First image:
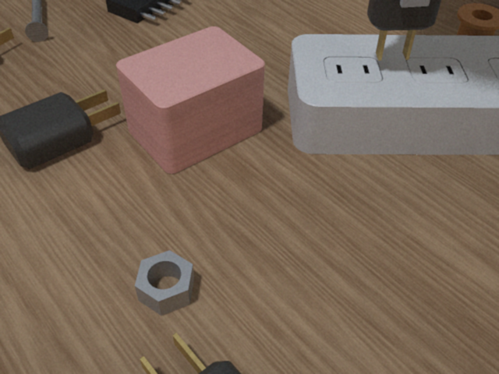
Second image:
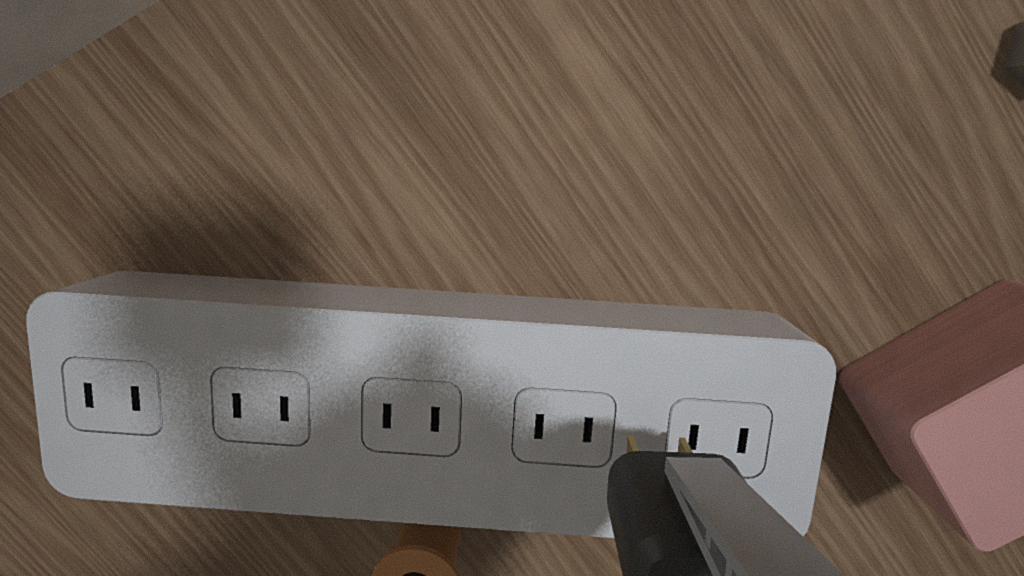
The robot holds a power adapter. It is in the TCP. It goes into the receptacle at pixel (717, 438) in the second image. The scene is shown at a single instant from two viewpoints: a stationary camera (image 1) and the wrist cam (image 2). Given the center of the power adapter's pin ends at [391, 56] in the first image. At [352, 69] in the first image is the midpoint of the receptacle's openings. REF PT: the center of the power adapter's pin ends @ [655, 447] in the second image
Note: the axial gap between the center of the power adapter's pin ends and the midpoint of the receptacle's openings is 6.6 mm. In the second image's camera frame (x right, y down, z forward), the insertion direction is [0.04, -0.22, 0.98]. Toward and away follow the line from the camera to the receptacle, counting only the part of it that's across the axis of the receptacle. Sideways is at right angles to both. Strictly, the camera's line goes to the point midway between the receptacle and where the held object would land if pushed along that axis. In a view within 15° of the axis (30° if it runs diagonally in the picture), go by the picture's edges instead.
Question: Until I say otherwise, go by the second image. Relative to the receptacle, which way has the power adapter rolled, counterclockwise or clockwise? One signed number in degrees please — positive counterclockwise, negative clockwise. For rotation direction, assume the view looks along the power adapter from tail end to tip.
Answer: 2
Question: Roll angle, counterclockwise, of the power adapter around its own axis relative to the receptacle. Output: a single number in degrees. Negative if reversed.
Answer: 2
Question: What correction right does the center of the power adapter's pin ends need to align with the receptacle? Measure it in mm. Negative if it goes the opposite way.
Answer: 15
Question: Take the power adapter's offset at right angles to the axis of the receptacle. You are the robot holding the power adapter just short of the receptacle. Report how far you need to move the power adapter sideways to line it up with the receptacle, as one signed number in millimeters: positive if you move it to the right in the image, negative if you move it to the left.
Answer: +15 mm
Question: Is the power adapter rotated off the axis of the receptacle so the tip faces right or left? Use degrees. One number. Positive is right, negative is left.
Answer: -1
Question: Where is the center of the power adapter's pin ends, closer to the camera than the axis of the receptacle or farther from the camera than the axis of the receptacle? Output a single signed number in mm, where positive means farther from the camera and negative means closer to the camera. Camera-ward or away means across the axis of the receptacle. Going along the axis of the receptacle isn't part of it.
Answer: -8
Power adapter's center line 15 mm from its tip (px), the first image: [398, 27]
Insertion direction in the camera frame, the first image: [-0.02, 0.68, 0.73]
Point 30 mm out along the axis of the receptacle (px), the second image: [755, 501]
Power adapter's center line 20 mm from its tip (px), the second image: [672, 489]
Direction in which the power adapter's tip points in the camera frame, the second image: [0.02, -0.22, 0.98]
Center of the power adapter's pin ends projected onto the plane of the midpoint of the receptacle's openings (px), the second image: [650, 436]
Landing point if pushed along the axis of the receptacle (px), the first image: [388, 68]
